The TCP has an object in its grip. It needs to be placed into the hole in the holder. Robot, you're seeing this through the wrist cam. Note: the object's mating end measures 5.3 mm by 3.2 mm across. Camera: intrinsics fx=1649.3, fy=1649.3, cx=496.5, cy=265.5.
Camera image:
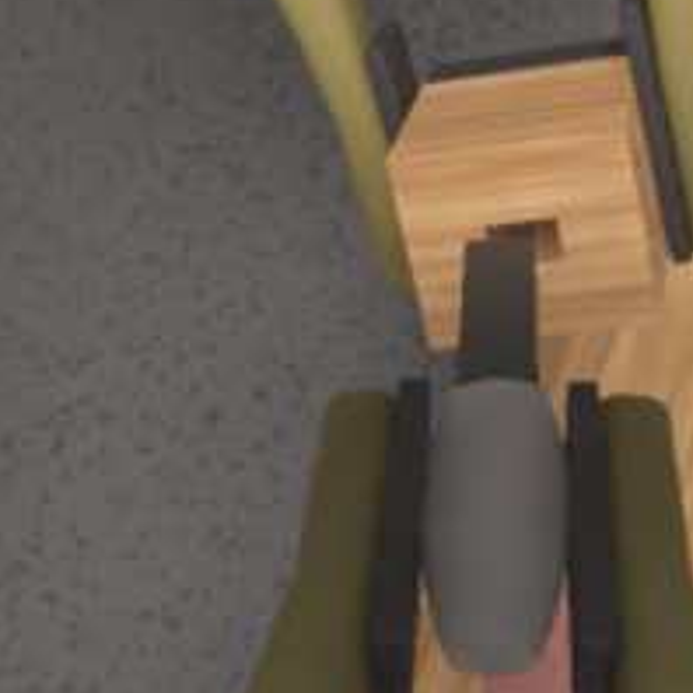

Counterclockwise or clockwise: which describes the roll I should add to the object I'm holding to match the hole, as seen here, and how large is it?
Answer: Counterclockwise, 10°.
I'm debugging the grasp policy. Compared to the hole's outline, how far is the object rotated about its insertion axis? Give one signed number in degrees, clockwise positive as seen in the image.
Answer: 10°
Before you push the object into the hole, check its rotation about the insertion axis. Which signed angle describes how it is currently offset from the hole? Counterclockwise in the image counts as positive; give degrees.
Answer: -10°
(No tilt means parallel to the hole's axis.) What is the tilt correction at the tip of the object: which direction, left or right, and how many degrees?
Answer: Right, 8°
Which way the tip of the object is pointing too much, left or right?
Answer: It points too much to the left.
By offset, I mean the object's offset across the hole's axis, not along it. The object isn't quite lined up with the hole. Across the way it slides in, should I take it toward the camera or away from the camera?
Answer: away
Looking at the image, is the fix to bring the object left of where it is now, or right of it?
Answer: The fix is to bring it right.
